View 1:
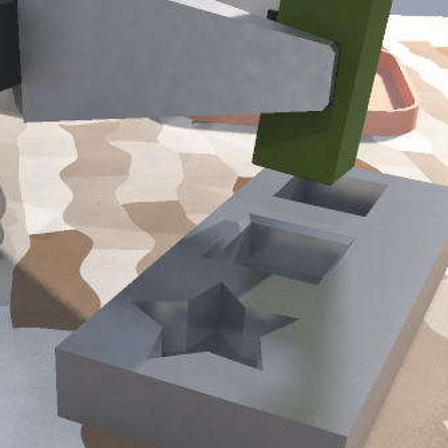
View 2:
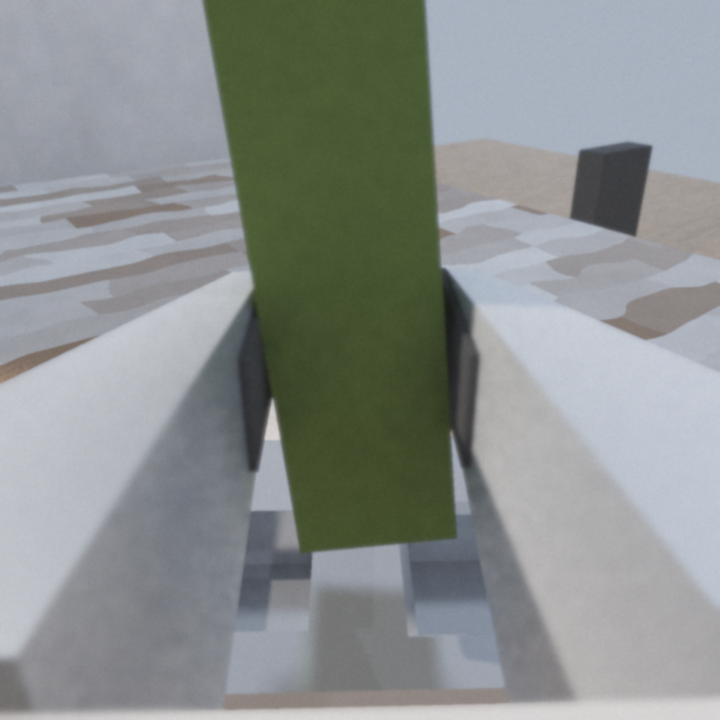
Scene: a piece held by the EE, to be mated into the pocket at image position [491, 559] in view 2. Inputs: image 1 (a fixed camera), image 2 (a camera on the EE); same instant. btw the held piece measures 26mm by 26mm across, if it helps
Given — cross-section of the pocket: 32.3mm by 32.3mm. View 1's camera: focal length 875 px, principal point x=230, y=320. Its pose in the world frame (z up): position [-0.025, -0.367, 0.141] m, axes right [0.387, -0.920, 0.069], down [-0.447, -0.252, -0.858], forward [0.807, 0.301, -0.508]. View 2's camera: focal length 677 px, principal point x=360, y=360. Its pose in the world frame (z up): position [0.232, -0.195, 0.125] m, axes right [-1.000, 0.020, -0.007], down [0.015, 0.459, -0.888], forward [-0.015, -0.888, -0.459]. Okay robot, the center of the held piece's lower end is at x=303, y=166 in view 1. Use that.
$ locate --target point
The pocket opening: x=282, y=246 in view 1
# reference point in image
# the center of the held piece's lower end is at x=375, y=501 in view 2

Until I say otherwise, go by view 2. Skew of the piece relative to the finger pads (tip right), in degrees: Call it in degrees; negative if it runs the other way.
+6
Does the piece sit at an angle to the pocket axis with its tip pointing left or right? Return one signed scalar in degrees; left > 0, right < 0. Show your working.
Tip at x=375, y=501
50 mm back along its center line: x=344, y=232
If it were straight, that would be at x=377, y=235
The difference has a component of 34.5 px left
At about 6.57 px/mm, that's 34.5 / 6.57 = 5.3 mm
Its rear end leans asin(5.3 / 50) = 6° that way, so its tip points right
Answer: -6
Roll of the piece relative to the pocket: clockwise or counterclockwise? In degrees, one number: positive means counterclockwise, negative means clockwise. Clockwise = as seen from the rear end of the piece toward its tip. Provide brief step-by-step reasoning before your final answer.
Across its tip, its midline runs from x=308, y=508 to x=443, y=495
Matched to the pocket, that would run from x=308, y=508 to x=443, y=495
So it's rolled about 0°
Answer: 0
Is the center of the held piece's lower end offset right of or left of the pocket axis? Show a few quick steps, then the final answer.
Tip at x=375, y=501, pocket at x=491, y=559
Gap along the axis ≈ 17.5 mm
Pushed straight in, it lands at x=375, y=573
Its miss has a component of 115.5 px left
Scale that way ≈ 5.12 px/mm
Offset = 115.5 / 5.12 = 22.6 mm
Answer: Left
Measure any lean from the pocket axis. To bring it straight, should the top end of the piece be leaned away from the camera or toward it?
Lean it 2 degrees toward the camera.
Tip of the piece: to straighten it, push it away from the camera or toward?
Away
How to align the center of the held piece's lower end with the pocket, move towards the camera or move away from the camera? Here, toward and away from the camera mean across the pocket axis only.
Away
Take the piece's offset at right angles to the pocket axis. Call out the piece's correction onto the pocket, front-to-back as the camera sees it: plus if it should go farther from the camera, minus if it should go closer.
+6.6 mm
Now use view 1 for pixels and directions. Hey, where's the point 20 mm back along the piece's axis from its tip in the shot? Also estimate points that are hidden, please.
x=316, y=103
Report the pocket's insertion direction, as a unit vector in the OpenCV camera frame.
[-0.07, 0.86, 0.51]
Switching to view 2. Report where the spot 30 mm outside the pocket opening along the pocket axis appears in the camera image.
x=505, y=433
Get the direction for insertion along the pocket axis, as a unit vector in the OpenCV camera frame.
[0.01, 0.89, 0.46]
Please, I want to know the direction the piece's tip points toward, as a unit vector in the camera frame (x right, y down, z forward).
[0.10, 0.91, 0.41]
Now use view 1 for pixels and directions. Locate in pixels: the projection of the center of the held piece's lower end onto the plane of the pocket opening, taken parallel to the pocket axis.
x=297, y=217
